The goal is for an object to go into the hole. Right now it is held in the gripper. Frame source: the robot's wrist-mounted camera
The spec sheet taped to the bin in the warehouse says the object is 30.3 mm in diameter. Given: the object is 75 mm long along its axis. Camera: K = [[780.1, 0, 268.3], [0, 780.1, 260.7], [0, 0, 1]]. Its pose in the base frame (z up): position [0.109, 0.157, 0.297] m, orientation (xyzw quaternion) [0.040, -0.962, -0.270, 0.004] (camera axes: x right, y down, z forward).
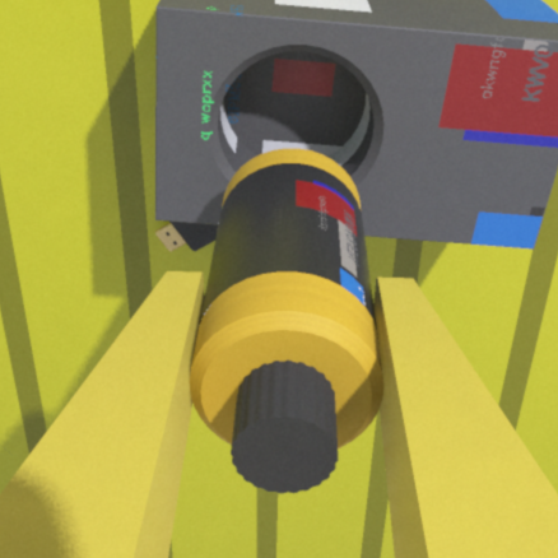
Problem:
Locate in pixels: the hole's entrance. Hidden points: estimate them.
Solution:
(295, 131)

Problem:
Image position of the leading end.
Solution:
(291, 207)

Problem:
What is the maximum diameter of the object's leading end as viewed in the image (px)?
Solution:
118 px

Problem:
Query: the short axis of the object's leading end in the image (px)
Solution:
104 px

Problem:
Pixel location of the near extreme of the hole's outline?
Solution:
(293, 54)

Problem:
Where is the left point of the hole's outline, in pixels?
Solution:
(217, 134)

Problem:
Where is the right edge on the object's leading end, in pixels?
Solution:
(350, 206)

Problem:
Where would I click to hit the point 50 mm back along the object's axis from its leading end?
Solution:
(287, 347)

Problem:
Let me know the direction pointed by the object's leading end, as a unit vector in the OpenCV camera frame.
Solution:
[0.04, -0.53, 0.85]

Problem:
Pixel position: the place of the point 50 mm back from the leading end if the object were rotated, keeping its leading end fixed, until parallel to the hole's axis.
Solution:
(294, 345)

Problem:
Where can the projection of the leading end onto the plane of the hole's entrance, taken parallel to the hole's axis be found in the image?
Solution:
(290, 188)

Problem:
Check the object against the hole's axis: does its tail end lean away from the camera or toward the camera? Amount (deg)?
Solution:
Away, 0.5°

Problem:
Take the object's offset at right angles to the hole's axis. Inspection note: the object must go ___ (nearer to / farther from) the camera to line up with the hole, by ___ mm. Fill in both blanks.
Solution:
Nearer to, 13.8 mm

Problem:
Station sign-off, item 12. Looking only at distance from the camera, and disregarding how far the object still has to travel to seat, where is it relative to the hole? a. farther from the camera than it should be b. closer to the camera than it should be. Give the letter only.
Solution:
a

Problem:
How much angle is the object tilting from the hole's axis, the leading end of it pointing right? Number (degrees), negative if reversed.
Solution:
1.4

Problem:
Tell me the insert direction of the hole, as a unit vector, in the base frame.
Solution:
[0.00, 0.00, -1.00]

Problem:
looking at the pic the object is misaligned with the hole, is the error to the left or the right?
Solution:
to the left

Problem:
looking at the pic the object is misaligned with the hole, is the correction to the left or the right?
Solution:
to the right

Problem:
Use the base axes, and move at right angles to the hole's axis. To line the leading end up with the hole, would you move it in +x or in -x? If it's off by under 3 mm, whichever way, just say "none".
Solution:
none

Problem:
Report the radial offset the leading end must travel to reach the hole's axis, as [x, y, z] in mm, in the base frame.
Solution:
[0.2, -13.9, 0.0]

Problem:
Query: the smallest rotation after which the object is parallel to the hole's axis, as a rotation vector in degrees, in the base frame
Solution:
[1, -1, 0]
